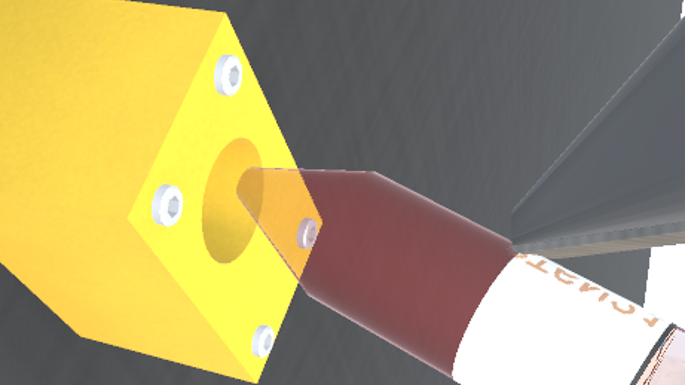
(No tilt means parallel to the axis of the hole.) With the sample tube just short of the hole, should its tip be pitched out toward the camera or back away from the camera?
Out toward the camera
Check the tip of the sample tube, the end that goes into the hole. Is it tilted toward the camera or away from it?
Away from it
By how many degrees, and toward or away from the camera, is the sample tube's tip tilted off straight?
2 degrees, away from the camera.
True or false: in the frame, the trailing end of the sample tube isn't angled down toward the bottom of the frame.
False
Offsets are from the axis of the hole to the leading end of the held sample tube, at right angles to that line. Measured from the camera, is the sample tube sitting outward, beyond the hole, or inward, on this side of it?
Inward
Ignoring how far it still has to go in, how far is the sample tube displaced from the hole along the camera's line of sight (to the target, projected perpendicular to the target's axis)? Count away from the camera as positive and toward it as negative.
-18.5 mm
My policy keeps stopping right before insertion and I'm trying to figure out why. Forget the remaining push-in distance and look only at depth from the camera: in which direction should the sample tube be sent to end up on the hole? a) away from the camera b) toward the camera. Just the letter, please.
a
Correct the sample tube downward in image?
Yes
